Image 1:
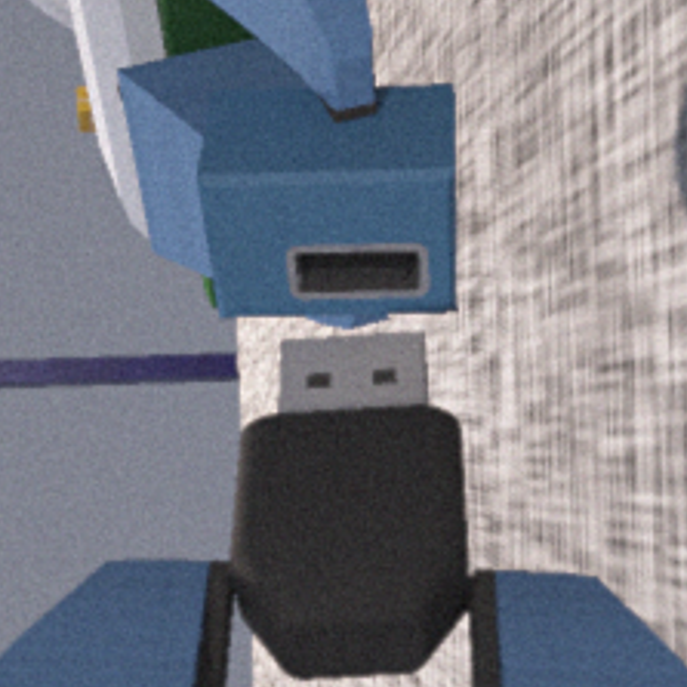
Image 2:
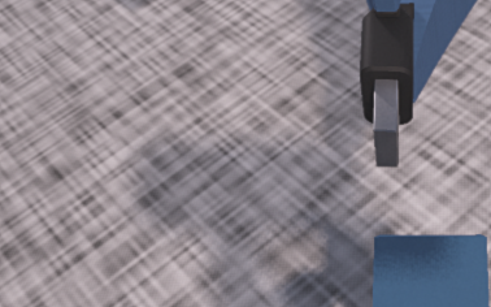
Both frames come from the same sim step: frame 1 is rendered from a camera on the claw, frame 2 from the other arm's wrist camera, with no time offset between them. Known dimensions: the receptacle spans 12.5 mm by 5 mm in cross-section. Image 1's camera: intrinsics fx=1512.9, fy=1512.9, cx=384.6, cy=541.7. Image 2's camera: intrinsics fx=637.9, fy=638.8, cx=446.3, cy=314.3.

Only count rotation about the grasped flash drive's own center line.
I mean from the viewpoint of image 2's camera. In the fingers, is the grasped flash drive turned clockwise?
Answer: Yes

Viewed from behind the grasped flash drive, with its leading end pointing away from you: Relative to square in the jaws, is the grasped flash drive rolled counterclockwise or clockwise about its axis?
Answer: Counterclockwise
